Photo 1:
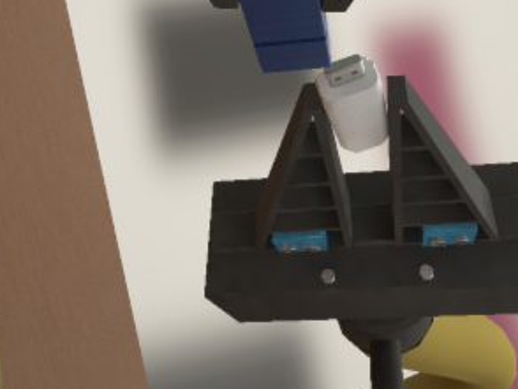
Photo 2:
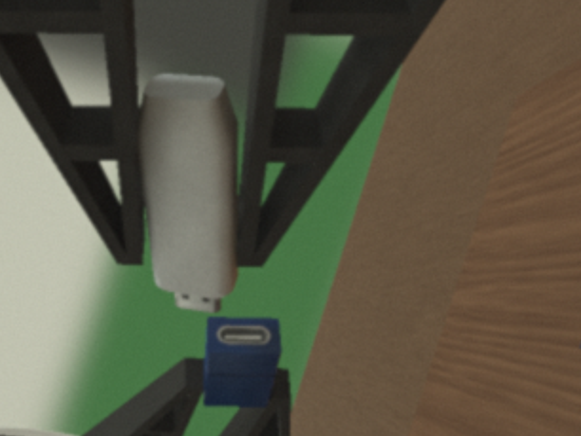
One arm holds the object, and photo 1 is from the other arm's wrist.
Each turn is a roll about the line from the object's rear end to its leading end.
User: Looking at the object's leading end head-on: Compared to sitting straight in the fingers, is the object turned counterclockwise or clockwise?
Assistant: counterclockwise

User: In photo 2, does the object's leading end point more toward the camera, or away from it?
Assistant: away

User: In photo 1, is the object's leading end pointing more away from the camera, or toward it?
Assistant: toward

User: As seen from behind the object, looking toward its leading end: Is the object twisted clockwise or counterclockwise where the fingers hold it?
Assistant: clockwise
